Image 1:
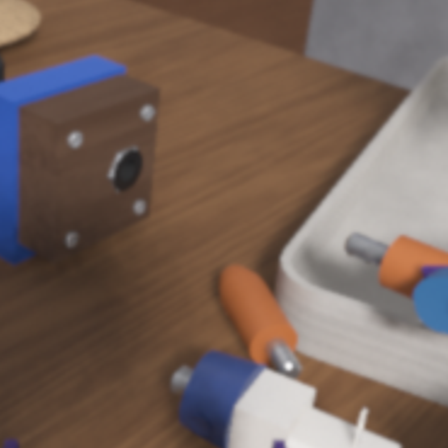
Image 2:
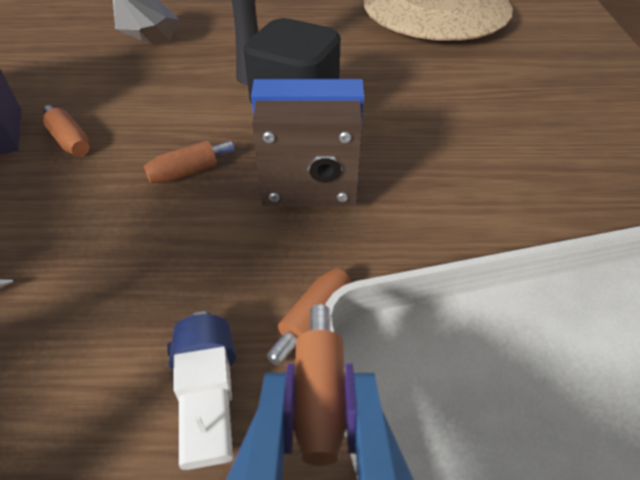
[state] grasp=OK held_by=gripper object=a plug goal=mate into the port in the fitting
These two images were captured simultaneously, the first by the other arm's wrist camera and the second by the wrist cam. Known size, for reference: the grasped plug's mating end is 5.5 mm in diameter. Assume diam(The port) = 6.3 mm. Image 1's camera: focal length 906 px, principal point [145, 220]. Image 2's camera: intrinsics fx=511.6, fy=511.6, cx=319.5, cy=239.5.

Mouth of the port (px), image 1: [127, 170]
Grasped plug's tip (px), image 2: [320, 307]
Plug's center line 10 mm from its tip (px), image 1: [389, 259]

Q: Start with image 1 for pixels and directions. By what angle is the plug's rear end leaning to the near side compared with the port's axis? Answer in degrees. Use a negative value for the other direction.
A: 1
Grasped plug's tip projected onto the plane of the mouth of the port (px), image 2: [320, 151]
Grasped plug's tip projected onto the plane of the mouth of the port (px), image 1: [125, 142]

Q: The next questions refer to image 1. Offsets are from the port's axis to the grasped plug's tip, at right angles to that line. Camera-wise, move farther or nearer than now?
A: Farther

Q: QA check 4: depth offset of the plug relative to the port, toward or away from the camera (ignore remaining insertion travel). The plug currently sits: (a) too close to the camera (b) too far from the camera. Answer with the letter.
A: a
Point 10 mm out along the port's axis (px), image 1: [155, 183]
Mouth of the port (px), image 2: [325, 170]
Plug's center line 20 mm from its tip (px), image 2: [320, 374]
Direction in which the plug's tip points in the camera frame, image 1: [-0.75, -0.35, 0.56]
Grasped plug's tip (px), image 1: [348, 242]
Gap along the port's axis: 68.1 mm
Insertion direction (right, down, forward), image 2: [0.00, -0.74, 0.67]

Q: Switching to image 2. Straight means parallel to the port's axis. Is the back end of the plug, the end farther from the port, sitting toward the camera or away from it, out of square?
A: Toward the camera

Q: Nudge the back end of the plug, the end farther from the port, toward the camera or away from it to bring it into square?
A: Away from it
